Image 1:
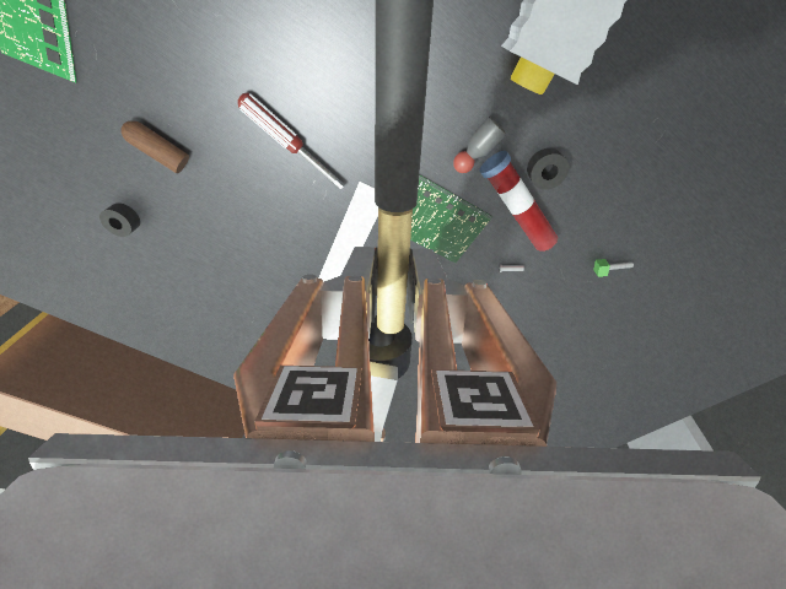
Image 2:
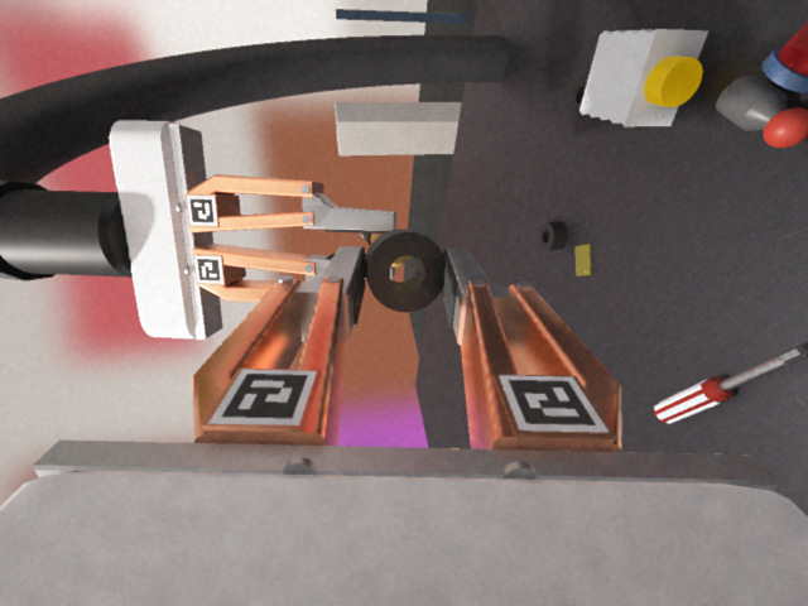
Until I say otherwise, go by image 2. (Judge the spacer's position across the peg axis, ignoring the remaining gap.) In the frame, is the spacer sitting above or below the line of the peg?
Below
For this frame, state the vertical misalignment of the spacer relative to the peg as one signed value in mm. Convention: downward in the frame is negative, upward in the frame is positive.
-4.9 mm
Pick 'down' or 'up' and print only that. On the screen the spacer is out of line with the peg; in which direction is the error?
down
